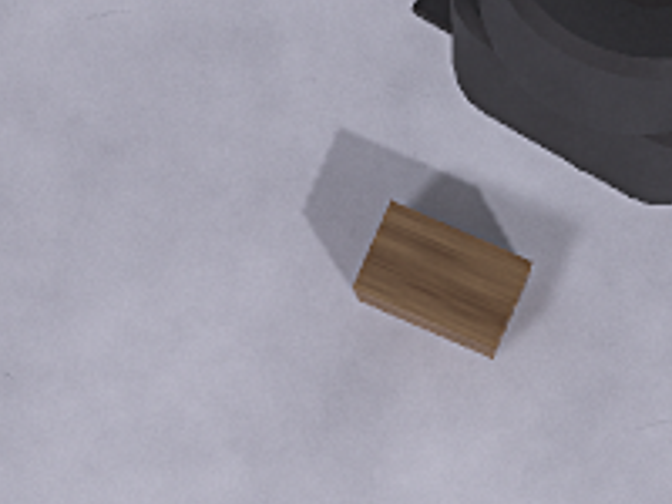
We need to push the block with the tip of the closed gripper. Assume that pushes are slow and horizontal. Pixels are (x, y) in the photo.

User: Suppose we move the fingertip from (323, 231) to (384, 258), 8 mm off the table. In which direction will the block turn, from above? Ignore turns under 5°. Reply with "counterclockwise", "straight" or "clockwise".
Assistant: straight
